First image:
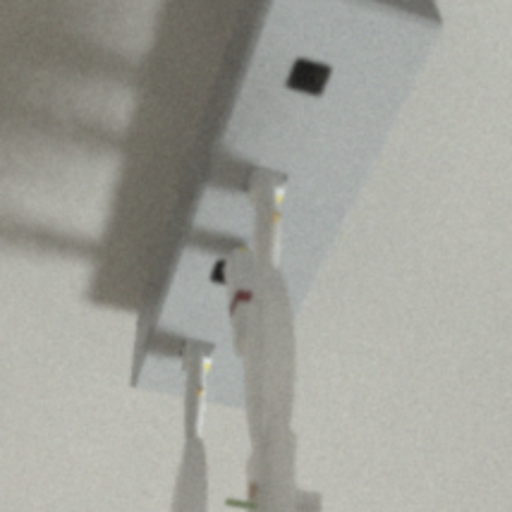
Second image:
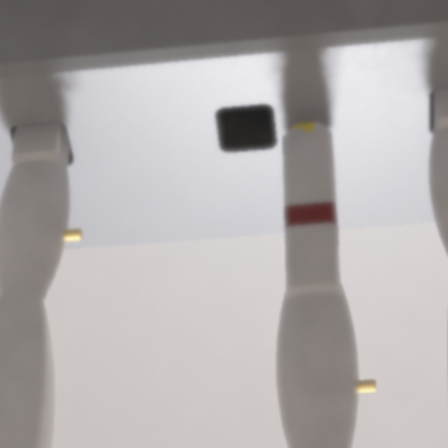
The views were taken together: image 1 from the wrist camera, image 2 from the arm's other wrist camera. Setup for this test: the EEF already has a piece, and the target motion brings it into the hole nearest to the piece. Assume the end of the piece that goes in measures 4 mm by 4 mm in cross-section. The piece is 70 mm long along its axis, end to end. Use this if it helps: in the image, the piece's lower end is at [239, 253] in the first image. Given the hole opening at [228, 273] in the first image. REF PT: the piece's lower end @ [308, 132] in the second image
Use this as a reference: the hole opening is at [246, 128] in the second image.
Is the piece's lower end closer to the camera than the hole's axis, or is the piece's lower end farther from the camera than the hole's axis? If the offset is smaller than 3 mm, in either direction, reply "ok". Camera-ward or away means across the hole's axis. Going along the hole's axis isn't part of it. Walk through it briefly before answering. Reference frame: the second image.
The second image: tip at [308, 132], hole at [246, 128]
The first image: tip at [239, 253], hole at [228, 273]
Let g be the gap along the axis, d the offset away from the second image's camera, and s the offset to the right in the second image
s ≈ 5.0 mm
In the second image it looks 0.4 mm out along the axis: 0.64 g + 0.77 d - 0.02 s = 0.4
In the first image it looks 1.5 mm across the axis (right is positive): 0.94 d + 0.33 s = 1.5
Solving: g = 1.0 mm, d = -0.2 mm
Final answer: ok

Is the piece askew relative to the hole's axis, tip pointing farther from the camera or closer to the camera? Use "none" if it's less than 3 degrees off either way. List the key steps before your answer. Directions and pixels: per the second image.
Tip at [308, 132]
20 mm back along its center line: [315, 332]
If it were straight, that would be at [313, 312]
The difference has a component of 20.9 px farther from the camera
At about 9.34 px/mm, that's 20.9 / 9.34 = 2.2 mm
Its back end leans asin(2.2 / 20) = 6° that way, so its tip points closer to the camera
Final answer: closer

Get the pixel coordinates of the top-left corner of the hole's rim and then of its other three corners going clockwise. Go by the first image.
[217, 259], [247, 266], [238, 287], [209, 280]

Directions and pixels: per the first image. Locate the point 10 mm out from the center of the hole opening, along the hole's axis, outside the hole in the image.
[227, 324]

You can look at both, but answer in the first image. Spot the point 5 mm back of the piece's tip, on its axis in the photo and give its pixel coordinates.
[243, 278]

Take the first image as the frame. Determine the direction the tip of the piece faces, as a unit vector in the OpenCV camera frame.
[-0.06, -0.80, 0.60]

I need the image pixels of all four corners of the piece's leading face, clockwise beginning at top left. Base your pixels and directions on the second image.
[293, 124], [320, 121], [322, 140], [295, 142]

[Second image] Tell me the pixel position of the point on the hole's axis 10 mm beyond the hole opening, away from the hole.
[246, 212]

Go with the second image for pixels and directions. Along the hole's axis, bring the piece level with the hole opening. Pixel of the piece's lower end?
[307, 124]

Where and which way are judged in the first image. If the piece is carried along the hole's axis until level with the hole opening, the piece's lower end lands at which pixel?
[239, 248]
